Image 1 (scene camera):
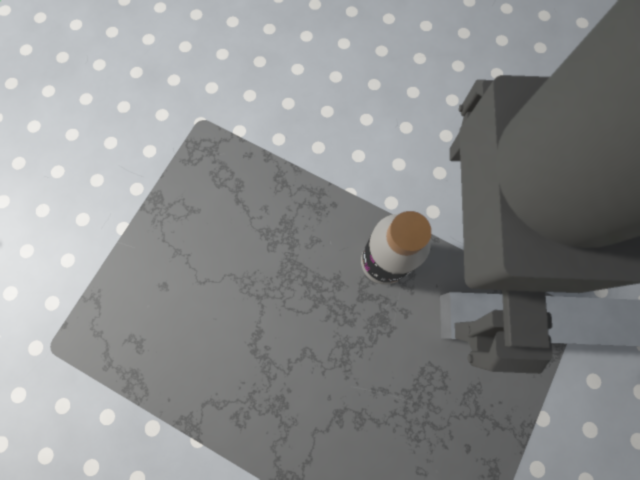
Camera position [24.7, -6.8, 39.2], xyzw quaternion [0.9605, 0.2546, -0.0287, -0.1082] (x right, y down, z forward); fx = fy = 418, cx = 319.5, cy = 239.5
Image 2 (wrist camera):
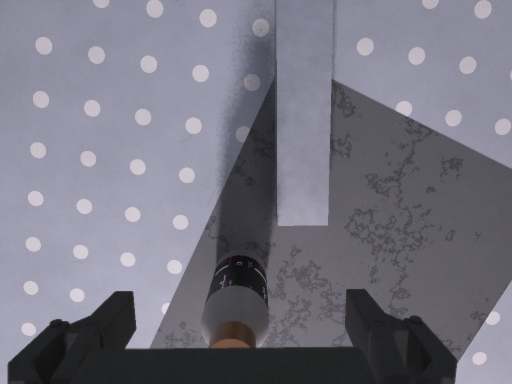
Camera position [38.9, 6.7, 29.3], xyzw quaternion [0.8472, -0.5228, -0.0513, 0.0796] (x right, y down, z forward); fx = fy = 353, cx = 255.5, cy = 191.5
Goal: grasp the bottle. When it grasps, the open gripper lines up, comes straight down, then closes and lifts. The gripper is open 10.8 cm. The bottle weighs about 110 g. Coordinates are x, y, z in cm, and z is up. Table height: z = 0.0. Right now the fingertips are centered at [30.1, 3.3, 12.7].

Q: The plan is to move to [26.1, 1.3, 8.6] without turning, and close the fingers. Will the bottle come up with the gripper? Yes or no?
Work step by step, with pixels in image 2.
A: Open fingertips: [160, 341] and [326, 340]
Their height above the table: 8.6 cm
Way in: clear.
The fingers overlap it by 3.3 cm from their tips.
Width at the pads: 4.1 cm
Once gripped, the pads press on it about 30° from head-on.
Weight: about 110 g
Center of mass: [237, 302], 0.8 cm horizontally from the middle of where it's gripped
The pads can hold that.
Answer: Yes

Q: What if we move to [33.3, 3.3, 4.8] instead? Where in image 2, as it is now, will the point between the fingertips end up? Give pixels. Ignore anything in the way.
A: [264, 216]

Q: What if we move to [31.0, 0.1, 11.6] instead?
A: [300, 310]

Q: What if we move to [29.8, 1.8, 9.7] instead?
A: [262, 299]
